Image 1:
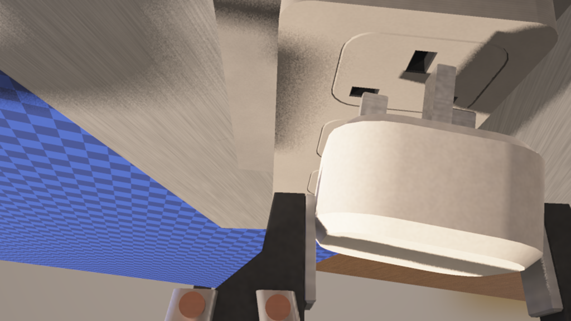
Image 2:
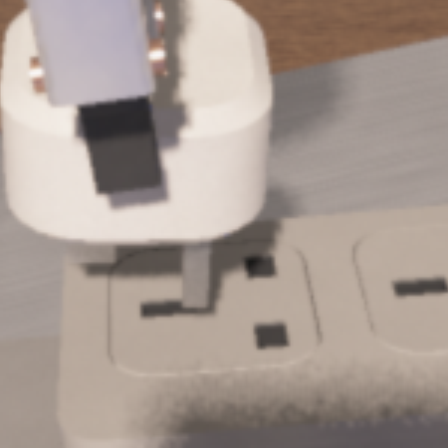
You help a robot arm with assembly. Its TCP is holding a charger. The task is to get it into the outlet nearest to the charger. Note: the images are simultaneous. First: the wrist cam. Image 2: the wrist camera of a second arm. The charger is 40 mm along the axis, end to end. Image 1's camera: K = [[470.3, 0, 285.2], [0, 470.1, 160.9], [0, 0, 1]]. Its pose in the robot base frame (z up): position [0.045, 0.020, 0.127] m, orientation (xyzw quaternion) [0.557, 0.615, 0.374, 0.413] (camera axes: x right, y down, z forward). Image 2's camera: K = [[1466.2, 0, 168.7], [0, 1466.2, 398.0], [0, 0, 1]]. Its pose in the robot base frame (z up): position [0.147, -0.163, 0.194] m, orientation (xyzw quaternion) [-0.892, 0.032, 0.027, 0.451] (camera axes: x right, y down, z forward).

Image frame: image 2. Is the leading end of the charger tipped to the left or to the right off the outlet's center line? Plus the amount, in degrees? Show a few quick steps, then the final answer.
Leading end at (135,258)
10 mm back along its center line: (135,208)
If it were straight, that would be at (129,206)
The difference has a component of 5.4 px to the right
At about 6.06 px/mm, that's 5.4 / 6.06 = 0.9 mm
Its tail end leans asin(0.9 / 10) = 5° that way, so its leading end points to the left
Answer: Left, 5°

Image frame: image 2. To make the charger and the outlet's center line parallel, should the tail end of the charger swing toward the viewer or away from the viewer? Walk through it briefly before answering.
Leading end at (135,258)
10 mm back along its center line: (135,208)
If it were straight, that would be at (129,206)
The difference has a component of 2.7 px toward the viewer
At about 2.95 px/mm, that's 2.7 / 2.95 = 0.9 mm
Its tail end leans asin(0.9 / 10) = 5° that way, so its leading end points away from the viewer
Answer: Away
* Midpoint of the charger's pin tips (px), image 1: (429,87)
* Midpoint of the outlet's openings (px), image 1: (412,78)
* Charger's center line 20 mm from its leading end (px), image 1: (421,168)
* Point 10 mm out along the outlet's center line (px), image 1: (412,111)
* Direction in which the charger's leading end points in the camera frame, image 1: [0.18, -0.94, 0.29]
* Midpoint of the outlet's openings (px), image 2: (210,304)
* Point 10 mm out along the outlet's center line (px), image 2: (207,254)
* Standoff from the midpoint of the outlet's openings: 10.1 mm
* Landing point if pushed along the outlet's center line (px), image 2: (140,308)
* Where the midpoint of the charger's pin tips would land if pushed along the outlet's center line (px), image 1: (428,51)

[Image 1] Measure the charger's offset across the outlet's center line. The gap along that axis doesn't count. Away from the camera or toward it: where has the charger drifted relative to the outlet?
Toward it

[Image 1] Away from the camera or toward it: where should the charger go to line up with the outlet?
Away from it
